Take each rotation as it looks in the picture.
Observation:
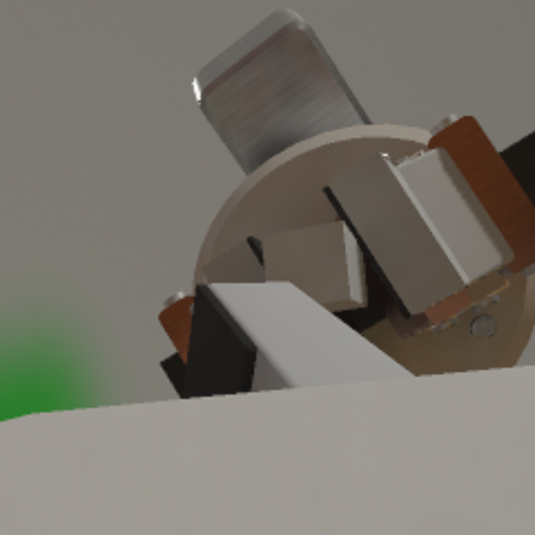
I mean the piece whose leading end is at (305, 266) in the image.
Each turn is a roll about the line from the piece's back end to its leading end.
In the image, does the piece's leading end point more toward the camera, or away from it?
toward
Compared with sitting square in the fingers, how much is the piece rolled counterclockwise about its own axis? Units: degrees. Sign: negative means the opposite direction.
-23.9
